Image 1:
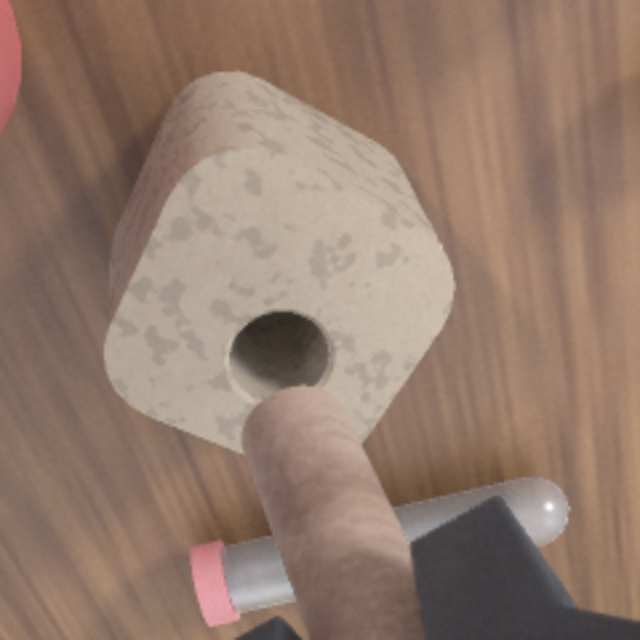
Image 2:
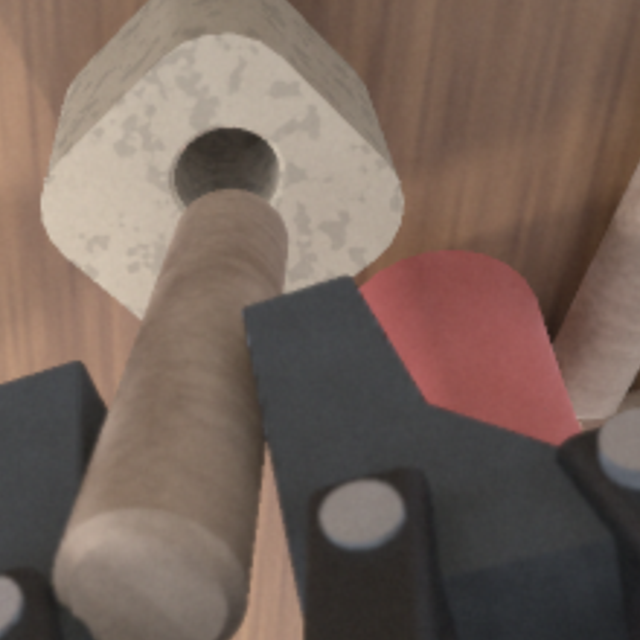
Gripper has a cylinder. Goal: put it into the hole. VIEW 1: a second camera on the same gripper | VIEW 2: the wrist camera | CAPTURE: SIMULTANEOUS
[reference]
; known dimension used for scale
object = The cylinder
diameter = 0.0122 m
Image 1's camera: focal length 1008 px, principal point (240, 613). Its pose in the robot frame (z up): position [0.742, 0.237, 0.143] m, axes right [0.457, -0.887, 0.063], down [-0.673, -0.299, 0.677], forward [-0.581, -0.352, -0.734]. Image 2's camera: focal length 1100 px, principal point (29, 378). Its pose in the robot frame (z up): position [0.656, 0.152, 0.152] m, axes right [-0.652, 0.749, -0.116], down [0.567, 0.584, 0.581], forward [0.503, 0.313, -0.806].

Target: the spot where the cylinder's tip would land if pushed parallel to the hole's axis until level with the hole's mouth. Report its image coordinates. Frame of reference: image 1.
(279, 360)
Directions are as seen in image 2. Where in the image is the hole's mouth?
(227, 178)
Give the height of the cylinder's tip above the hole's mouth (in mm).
15 mm
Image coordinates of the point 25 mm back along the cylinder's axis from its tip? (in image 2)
(207, 342)
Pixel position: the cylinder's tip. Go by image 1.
(291, 425)
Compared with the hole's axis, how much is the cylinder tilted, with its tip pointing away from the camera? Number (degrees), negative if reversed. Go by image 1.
-6
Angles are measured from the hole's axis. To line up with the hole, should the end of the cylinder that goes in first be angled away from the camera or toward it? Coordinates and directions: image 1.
away
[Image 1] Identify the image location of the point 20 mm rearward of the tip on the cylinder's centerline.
(340, 543)
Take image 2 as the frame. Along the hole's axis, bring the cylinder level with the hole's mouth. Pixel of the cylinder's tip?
(227, 179)
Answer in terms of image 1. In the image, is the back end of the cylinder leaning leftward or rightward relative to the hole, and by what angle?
Rightward, 8°
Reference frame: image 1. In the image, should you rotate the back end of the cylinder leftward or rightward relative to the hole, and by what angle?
Leftward, 8°
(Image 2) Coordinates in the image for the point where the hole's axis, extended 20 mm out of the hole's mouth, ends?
(232, 262)
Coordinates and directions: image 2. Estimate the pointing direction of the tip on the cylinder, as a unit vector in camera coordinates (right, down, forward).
[0.24, -0.47, 0.85]
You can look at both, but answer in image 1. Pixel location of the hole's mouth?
(279, 360)
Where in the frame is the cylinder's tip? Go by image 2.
(231, 239)
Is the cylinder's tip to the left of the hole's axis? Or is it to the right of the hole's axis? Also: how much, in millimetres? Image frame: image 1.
0 mm
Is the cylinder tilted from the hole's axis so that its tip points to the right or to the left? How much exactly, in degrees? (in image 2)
right, 6°
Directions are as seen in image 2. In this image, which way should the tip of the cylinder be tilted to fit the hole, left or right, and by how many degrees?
Left, 6 degrees
